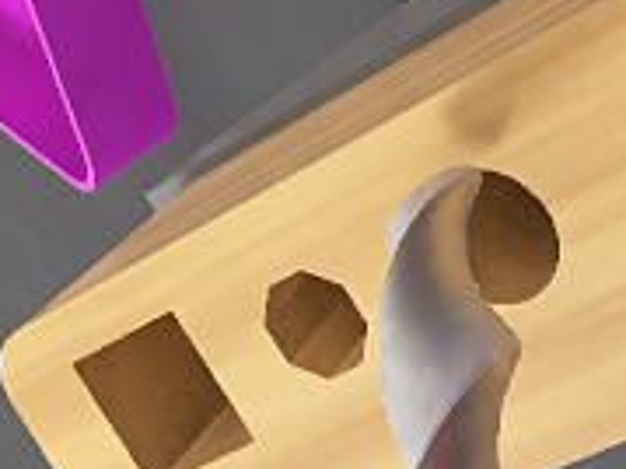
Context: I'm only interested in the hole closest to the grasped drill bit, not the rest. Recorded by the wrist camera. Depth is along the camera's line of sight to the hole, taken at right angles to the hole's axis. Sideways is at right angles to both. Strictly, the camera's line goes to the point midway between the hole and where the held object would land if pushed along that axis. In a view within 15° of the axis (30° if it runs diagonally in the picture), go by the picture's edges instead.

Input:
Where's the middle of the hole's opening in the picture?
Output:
(489,237)

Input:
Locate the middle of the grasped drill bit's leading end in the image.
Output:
(433,207)

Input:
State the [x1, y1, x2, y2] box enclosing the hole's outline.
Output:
[421, 169, 559, 305]

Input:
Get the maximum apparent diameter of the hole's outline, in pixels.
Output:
150

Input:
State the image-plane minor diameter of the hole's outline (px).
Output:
122

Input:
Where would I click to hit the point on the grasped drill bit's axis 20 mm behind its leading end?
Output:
(448,337)

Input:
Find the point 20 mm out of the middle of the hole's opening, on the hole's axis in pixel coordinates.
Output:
(403,357)

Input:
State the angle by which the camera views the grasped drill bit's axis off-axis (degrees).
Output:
28.9

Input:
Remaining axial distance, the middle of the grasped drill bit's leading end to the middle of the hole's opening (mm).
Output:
5.0 mm

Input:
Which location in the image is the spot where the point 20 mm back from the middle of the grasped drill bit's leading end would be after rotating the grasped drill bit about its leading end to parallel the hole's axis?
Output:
(334,327)

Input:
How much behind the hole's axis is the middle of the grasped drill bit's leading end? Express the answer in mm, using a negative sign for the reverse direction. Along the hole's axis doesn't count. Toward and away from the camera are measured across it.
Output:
-2.1

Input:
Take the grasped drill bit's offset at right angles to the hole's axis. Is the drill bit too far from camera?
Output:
No

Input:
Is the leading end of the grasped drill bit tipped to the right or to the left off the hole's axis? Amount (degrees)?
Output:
21.4° left

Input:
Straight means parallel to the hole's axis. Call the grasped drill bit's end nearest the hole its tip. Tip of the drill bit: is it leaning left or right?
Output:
Left.
